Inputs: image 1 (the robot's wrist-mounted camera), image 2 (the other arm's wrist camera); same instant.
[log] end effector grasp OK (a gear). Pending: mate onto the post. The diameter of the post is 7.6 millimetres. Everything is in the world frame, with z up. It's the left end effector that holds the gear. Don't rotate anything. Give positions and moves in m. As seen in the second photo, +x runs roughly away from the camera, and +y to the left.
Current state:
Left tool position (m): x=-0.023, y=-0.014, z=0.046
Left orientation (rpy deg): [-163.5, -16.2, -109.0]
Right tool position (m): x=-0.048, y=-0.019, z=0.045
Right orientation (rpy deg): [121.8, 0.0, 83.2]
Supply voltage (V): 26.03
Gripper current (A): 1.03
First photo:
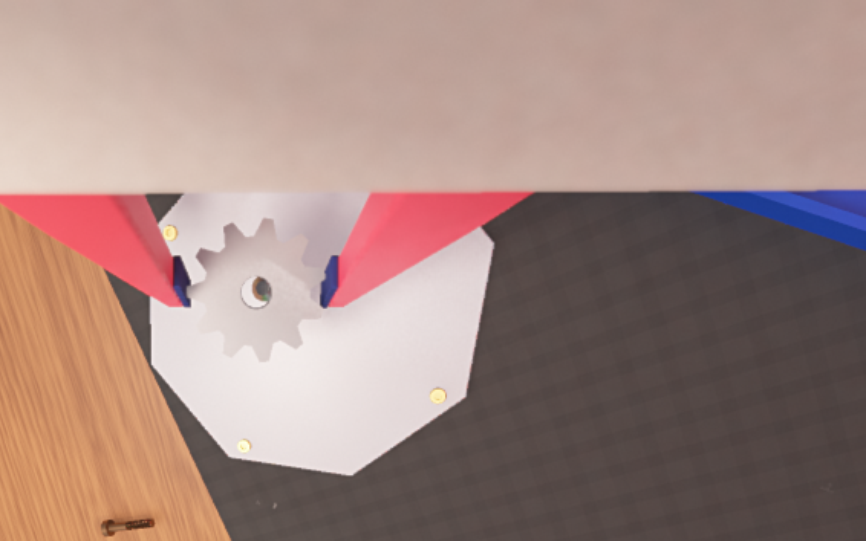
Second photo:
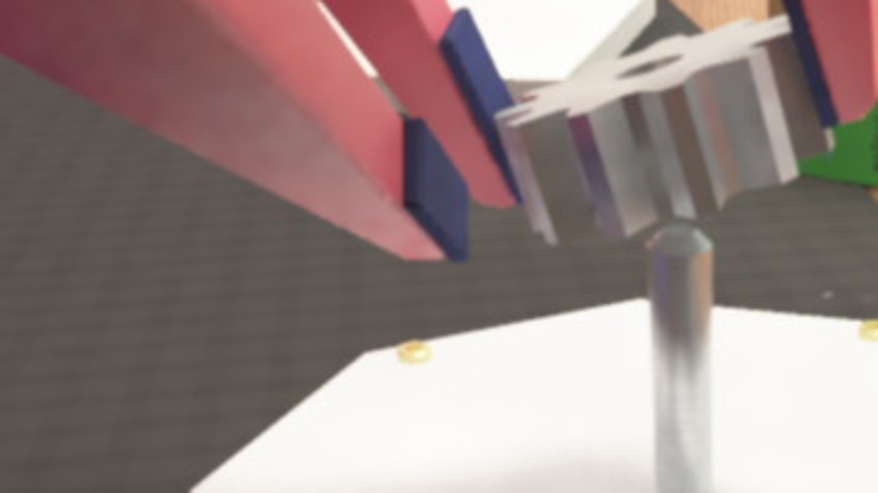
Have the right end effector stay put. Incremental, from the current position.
x=0.000, y=0.000, z=0.000
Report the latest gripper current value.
1.03 A
